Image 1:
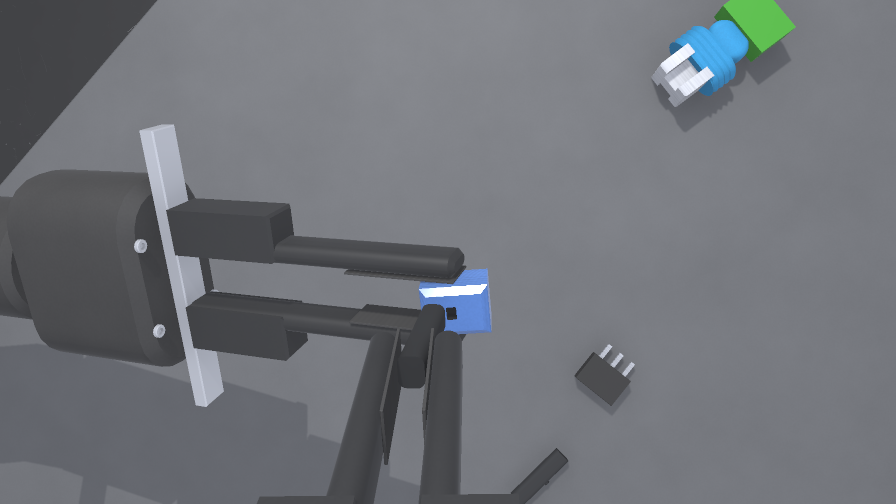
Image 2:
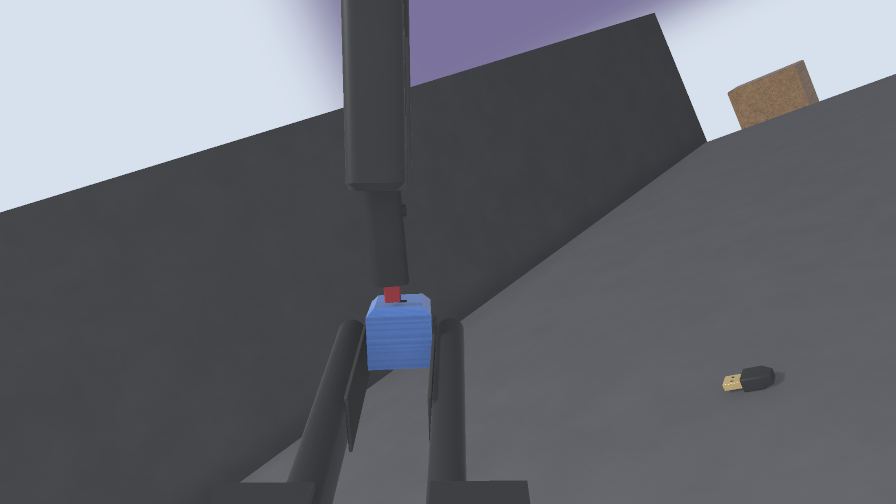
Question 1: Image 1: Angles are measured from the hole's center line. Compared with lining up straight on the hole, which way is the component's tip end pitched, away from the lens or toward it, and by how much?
Away from the lens, 2°

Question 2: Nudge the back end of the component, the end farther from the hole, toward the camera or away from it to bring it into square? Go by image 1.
Away from it

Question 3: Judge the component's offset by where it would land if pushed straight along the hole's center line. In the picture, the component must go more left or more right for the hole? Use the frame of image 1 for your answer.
More right

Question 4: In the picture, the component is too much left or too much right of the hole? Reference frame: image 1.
Too much left

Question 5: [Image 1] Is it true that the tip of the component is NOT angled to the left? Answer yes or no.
yes
